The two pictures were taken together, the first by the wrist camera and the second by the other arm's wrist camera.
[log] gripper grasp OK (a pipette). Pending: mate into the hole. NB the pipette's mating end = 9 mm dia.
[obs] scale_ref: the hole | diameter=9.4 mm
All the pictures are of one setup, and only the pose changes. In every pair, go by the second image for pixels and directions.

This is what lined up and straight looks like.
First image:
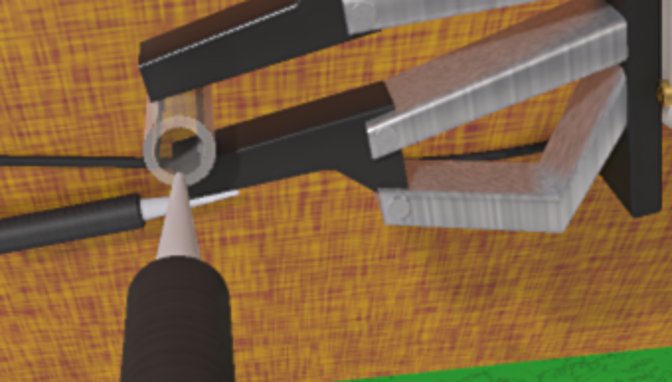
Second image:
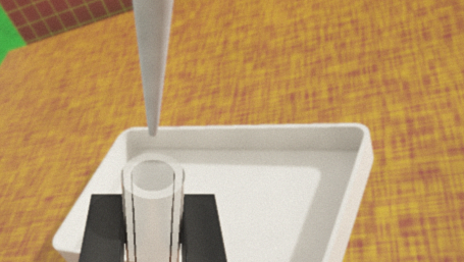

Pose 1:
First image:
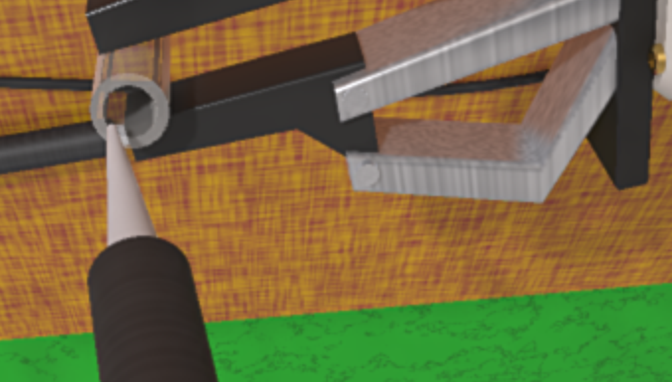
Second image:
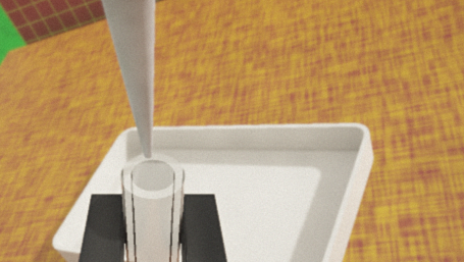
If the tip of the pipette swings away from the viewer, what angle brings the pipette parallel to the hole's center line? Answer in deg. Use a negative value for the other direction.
-7
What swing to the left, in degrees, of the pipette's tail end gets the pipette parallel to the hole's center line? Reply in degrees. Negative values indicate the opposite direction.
-4
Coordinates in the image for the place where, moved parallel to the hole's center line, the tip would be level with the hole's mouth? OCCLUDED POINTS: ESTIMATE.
(148, 163)
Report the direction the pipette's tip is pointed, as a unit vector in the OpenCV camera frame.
[0.07, 0.52, 0.85]

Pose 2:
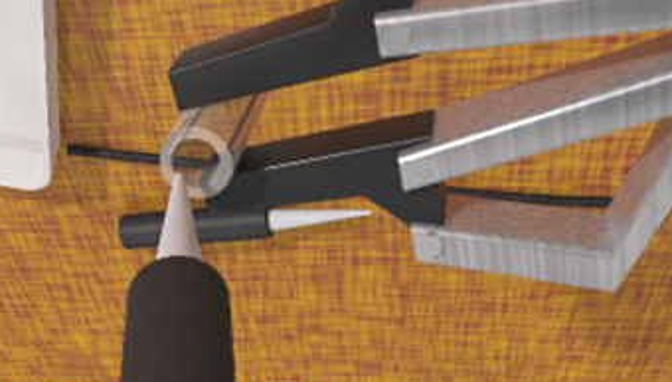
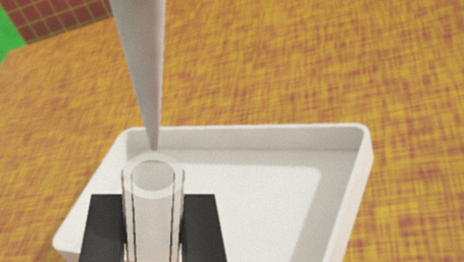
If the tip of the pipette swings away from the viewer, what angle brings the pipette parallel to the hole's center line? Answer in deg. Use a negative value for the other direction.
-13
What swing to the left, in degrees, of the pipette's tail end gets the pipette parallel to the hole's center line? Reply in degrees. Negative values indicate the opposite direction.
-4
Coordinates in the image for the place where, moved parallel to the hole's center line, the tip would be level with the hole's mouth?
(154, 170)
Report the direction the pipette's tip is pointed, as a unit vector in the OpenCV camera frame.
[0.07, 0.44, 0.89]

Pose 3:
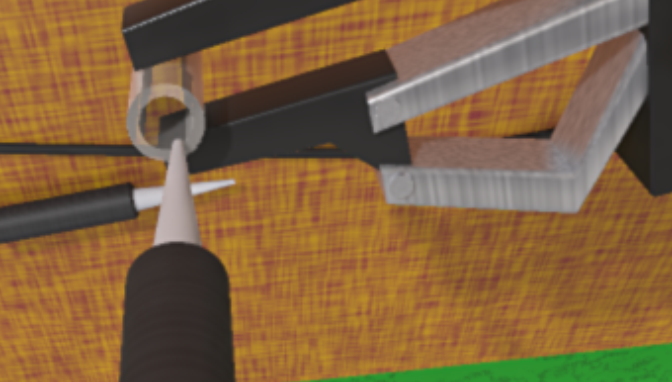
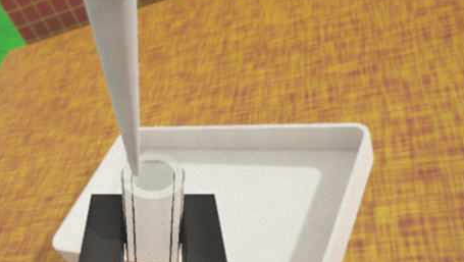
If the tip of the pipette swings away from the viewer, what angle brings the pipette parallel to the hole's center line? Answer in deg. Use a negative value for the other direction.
1
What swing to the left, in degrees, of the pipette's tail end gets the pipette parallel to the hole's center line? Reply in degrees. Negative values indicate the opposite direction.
-5
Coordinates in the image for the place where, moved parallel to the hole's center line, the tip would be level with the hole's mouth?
(136, 178)
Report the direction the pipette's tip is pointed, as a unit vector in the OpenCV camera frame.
[0.08, 0.64, 0.76]
